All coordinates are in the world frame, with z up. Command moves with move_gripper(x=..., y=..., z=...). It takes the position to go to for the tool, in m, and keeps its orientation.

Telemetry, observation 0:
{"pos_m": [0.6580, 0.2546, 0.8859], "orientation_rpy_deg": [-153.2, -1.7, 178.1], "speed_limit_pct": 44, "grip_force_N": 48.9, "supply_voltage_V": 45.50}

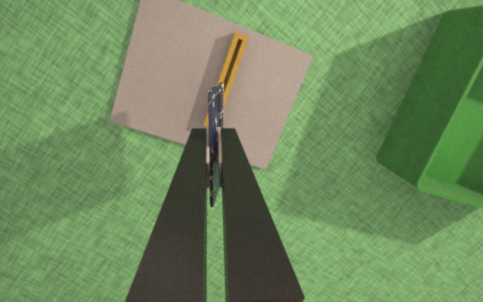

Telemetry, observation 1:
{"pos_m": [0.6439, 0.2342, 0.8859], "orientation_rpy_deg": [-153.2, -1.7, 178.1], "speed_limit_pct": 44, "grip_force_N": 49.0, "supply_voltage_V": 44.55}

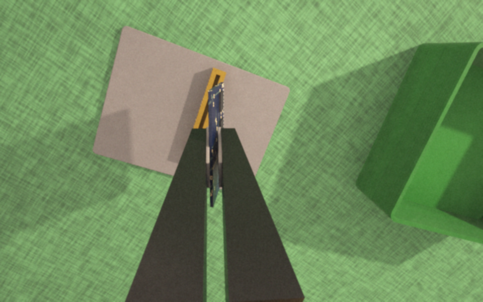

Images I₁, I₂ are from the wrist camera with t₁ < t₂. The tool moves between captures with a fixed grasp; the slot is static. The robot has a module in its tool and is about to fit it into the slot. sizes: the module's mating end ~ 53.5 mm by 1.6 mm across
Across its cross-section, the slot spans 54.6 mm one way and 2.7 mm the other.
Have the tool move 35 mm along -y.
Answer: move_gripper(x=0.6439, y=0.1992, z=0.8859)

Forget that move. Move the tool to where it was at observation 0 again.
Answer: move_gripper(x=0.6580, y=0.2546, z=0.8859)
